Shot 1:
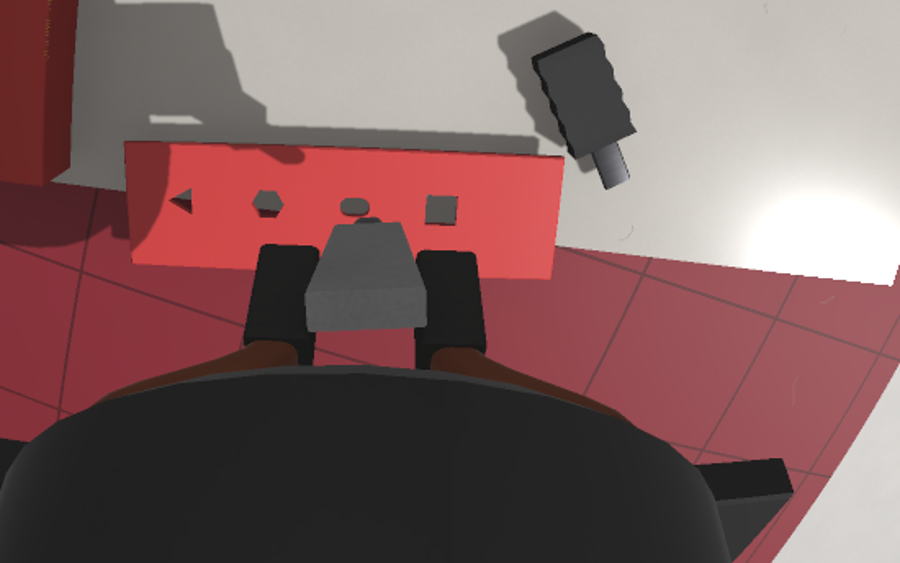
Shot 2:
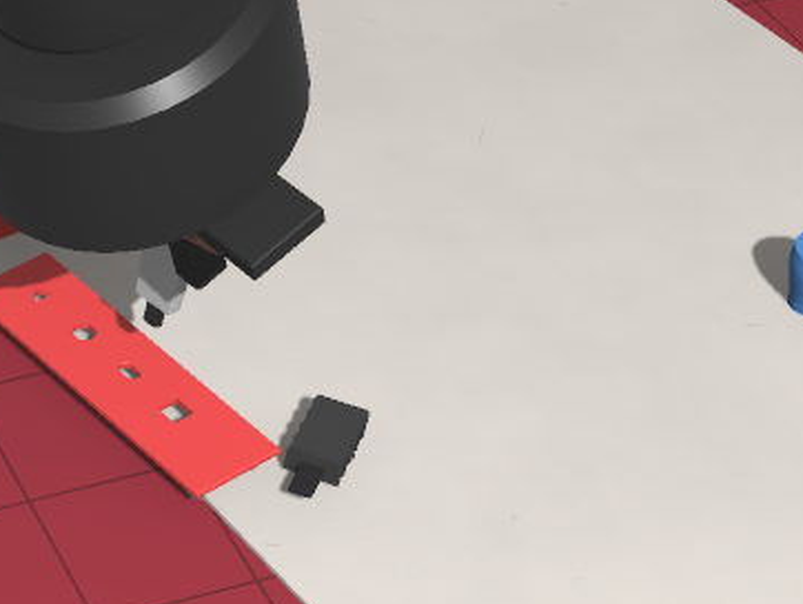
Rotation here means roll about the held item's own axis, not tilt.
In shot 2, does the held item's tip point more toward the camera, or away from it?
Away
